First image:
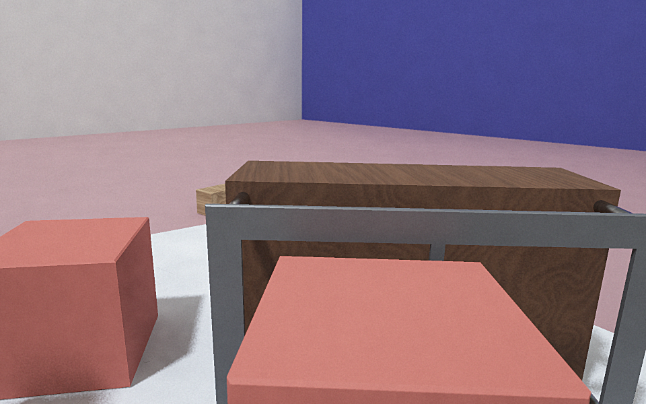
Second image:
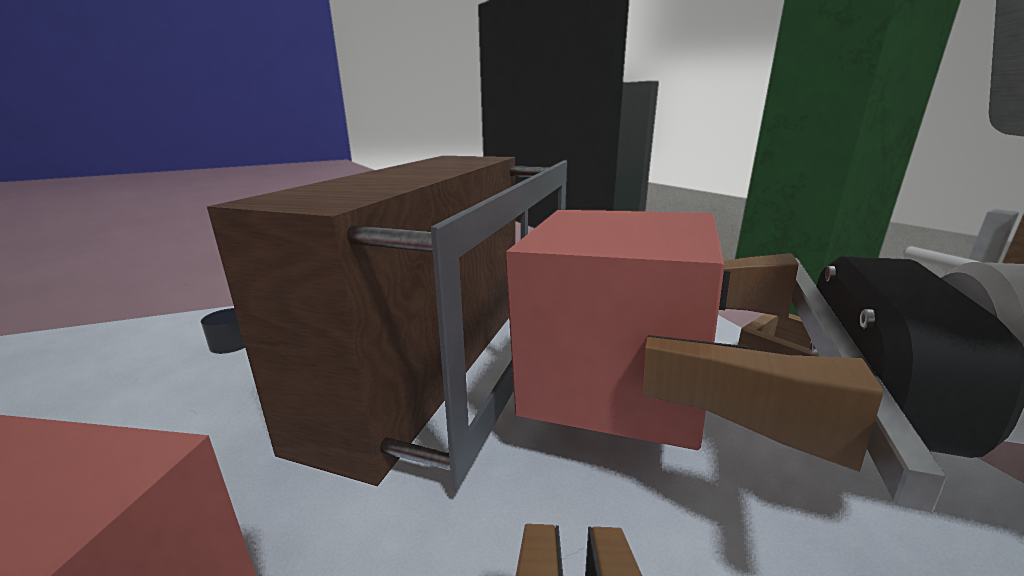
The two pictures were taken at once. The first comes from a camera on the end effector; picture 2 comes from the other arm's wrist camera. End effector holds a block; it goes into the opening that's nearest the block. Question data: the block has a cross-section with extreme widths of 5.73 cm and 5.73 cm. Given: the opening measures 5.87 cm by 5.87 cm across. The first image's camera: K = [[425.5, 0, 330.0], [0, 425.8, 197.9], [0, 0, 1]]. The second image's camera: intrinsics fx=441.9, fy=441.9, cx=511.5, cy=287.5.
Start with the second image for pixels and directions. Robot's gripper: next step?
Tilt the block's back end 3 degrees away from the viewer, pivoting on its leading end. Shift the block 5 mm toward the bottom of the picture and 12 mm toward the viewer. Then push it straight in.
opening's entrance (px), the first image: [333, 326]
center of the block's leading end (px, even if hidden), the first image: [375, 347]
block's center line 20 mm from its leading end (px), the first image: [380, 391]
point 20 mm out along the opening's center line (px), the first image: [333, 365]
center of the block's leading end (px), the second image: [537, 303]
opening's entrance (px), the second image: [499, 312]
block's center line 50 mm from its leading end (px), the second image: [682, 317]
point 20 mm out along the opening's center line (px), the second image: [555, 320]
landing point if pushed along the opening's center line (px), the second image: [511, 300]
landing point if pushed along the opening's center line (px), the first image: [372, 329]
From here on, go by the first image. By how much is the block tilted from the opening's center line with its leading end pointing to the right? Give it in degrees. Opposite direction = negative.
+1
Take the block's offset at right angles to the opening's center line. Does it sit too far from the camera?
Yes.
